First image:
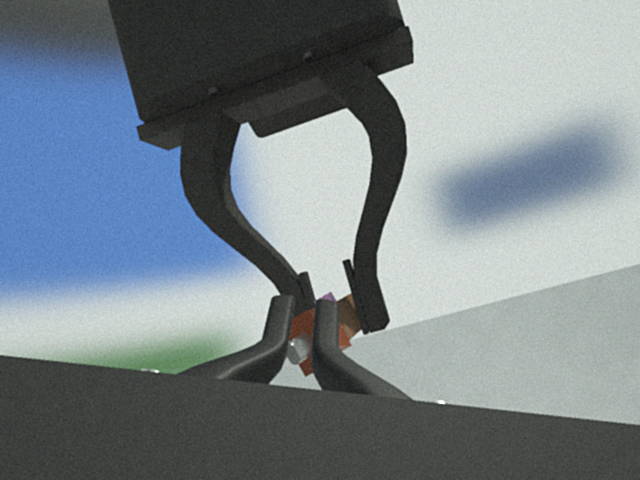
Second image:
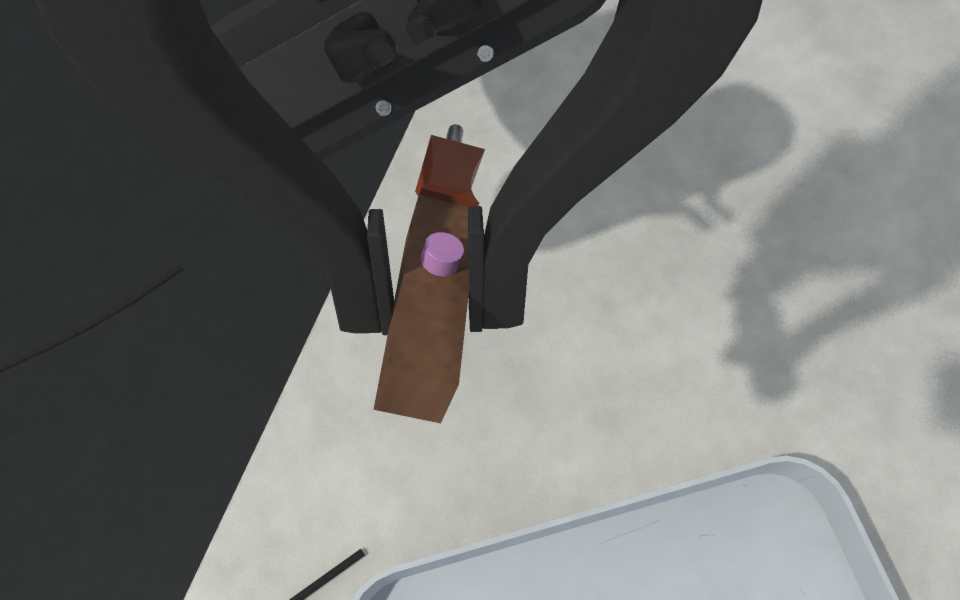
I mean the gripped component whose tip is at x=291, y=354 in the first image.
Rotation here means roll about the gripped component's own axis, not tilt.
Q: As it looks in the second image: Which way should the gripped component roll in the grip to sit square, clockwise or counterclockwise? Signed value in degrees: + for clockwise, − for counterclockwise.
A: -15

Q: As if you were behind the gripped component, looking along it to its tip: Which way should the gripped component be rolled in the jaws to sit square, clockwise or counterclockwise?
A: Counterclockwise

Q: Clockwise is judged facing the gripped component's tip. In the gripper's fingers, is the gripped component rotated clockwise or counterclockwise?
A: Counterclockwise
